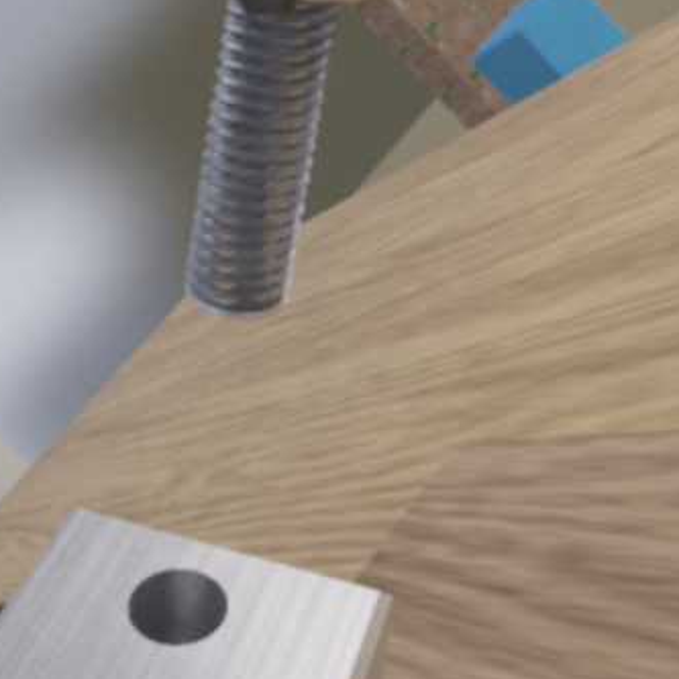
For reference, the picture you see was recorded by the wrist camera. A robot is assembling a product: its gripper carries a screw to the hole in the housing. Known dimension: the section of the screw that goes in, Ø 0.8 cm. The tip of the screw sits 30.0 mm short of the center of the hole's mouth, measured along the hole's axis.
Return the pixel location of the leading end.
(235, 294)

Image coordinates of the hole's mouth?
(178, 605)

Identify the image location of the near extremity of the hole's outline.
(175, 646)

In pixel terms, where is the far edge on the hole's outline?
(180, 568)

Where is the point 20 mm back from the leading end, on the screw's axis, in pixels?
(275, 49)

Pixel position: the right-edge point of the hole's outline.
(228, 606)

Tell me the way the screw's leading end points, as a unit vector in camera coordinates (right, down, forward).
[-0.17, 0.92, 0.34]

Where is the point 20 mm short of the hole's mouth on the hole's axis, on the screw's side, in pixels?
(186, 412)

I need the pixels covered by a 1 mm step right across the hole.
12.1

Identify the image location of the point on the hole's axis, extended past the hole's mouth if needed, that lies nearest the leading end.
(191, 304)

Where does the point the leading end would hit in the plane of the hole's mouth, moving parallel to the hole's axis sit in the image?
(217, 593)

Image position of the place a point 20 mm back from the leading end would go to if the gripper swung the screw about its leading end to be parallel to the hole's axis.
(249, 53)

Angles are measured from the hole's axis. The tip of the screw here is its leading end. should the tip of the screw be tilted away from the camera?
yes

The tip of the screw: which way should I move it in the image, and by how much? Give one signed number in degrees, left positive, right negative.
-5.2°

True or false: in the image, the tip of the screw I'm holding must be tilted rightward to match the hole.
True

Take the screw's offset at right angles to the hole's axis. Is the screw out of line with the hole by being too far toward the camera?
No

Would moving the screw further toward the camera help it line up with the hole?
Yes
